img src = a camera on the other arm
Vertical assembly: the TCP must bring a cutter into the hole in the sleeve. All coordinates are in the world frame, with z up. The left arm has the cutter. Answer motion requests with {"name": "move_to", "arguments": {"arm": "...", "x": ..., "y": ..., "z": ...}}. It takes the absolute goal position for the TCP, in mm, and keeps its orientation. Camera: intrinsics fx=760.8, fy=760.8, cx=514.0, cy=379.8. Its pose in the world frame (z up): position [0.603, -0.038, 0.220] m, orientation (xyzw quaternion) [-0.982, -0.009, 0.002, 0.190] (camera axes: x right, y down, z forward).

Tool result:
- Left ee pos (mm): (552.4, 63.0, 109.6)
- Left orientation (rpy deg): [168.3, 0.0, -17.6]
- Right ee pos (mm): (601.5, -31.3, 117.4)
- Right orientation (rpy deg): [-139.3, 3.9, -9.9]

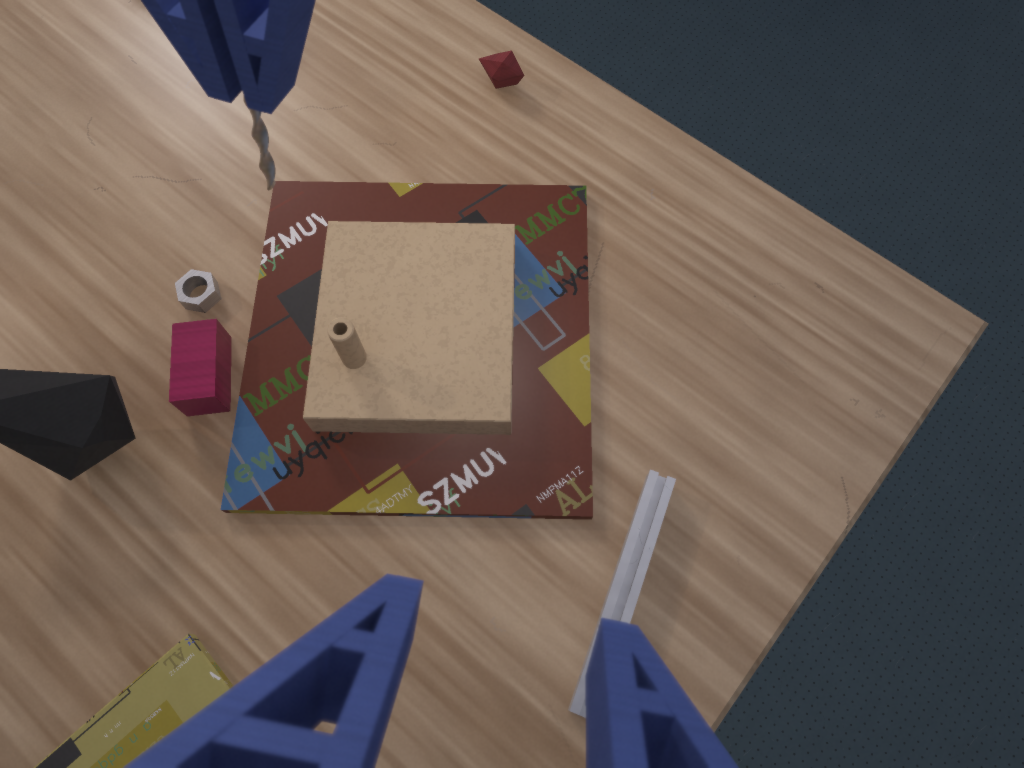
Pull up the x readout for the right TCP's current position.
601.5
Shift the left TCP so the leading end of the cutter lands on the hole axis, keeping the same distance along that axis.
{"name": "move_to", "arguments": {"arm": "left", "x": 552.4, "y": 62.6, "z": 109.6}}
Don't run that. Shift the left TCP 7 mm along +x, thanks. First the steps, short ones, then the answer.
Now at (552.4, 63.0, 109.6)
Move by (7.0, 0.0, 0.0)
x: 552.4 + 7.0 = 559.4
y: 63.0 + 0.0 = 63.0
z: 109.6 + 0.0 = 109.6
Answer: {"name": "move_to", "arguments": {"arm": "left", "x": 559.4, "y": 63.0, "z": 109.6}}
